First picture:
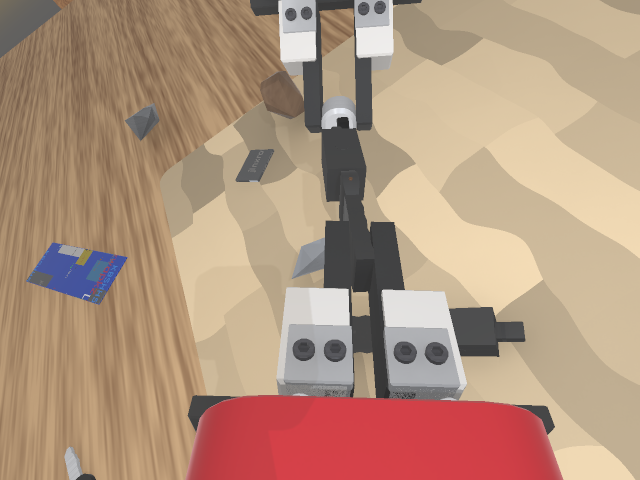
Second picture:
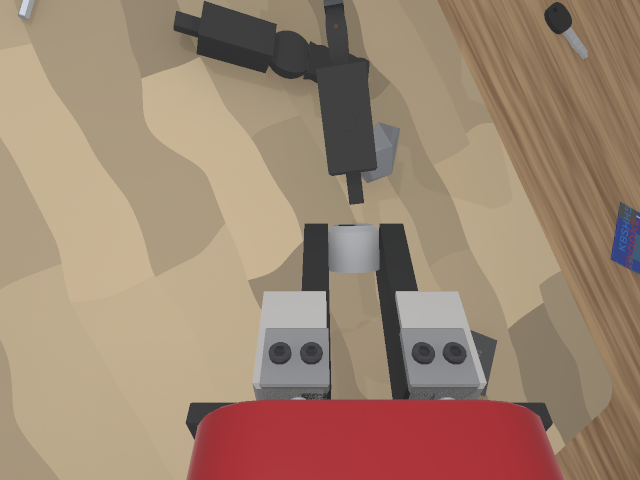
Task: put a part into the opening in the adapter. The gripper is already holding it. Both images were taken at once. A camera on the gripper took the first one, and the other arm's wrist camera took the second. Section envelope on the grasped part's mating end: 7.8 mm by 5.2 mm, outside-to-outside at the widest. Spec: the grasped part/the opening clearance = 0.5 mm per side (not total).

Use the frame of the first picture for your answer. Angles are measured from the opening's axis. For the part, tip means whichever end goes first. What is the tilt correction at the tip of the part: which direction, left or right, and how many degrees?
Right, 5°
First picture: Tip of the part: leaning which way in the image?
Left
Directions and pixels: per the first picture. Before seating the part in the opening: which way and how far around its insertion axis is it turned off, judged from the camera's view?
clockwise 8°
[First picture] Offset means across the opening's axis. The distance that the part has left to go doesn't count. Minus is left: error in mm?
-4 mm
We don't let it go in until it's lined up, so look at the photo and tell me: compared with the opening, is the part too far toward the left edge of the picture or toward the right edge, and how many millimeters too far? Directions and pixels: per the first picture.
Toward the left edge, 4 mm
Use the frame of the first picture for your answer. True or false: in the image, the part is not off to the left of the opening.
False
